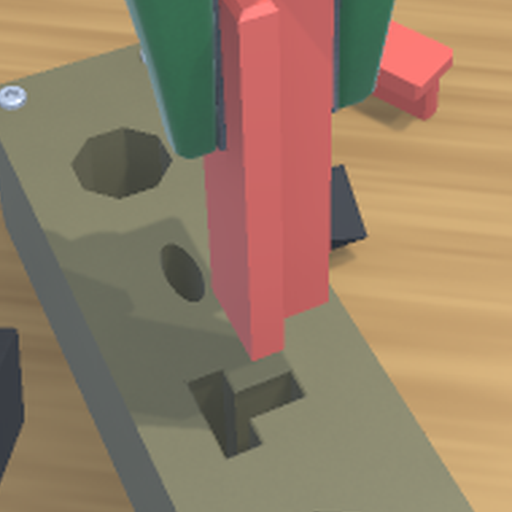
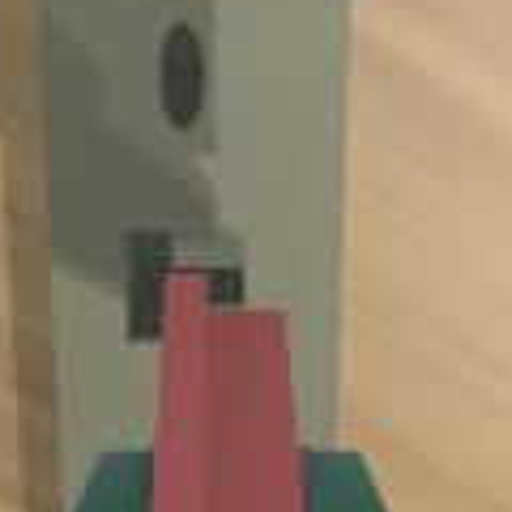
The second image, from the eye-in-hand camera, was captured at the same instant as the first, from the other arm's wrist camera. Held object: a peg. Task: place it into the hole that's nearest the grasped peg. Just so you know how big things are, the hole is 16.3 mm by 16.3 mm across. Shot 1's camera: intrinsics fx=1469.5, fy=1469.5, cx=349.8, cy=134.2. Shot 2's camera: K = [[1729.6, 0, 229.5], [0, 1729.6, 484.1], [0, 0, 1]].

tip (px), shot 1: (277, 312)
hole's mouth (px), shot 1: (252, 400)
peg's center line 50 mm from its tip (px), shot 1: (272, 75)
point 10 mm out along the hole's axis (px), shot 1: (250, 363)
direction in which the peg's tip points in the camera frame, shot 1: [-0.02, 0.71, 0.70]
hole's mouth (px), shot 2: (184, 288)
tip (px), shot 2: (225, 324)
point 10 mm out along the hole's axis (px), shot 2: (184, 315)
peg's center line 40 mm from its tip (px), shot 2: (228, 464)
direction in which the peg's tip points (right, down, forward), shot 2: [-0.01, -0.47, 0.88]
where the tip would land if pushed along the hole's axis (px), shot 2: (224, 275)
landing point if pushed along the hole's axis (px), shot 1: (278, 379)
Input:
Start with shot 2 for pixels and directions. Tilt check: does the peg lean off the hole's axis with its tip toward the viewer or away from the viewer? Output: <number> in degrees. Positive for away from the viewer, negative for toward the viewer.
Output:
0
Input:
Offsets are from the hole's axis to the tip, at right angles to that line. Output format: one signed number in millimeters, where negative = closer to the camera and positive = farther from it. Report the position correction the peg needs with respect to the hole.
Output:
2.0
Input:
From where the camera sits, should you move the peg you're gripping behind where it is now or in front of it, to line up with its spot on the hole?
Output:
Behind
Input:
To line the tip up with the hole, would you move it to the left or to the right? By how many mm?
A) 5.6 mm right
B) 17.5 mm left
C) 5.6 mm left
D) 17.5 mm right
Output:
C
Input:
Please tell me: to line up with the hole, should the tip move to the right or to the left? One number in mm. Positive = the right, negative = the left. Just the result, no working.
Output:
-5.6
